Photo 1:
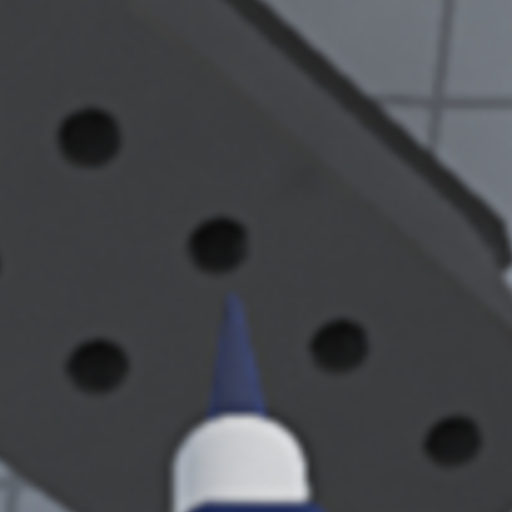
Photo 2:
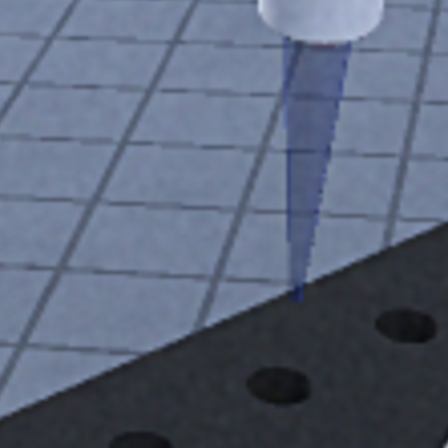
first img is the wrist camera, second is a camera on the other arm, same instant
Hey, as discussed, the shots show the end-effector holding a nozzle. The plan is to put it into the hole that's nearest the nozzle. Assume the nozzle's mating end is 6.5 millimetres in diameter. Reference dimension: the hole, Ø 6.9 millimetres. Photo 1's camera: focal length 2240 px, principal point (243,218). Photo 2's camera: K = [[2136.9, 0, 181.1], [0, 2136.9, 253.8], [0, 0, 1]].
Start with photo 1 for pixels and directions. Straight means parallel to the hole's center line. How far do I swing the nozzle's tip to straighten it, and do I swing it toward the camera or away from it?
3°, toward the camera
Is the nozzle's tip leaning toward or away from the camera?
It's leaning away from the camera.
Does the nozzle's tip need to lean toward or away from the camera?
It needs to lean toward the camera.
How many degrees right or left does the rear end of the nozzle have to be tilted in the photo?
8° right.
